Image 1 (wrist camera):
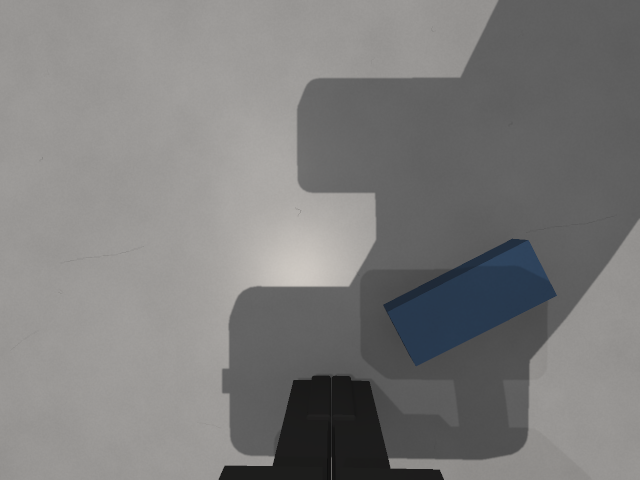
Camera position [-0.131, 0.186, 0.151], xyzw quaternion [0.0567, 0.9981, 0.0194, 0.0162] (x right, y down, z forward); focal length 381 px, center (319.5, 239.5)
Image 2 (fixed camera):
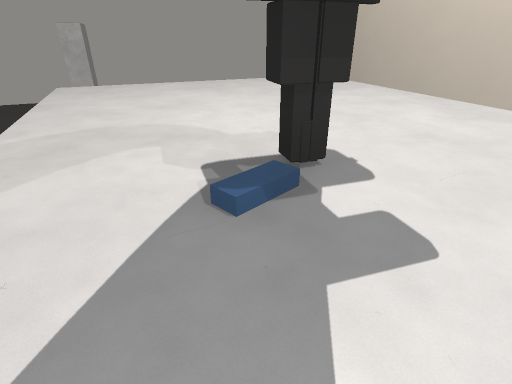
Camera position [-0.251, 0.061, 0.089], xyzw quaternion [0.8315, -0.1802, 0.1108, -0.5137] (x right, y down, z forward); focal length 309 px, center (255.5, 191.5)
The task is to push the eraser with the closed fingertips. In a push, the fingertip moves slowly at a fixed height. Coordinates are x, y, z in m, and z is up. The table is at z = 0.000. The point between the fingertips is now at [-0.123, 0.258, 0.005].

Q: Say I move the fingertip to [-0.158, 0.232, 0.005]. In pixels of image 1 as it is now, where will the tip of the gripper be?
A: [413, 335]

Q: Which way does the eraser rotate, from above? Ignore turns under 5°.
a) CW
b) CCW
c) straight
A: c
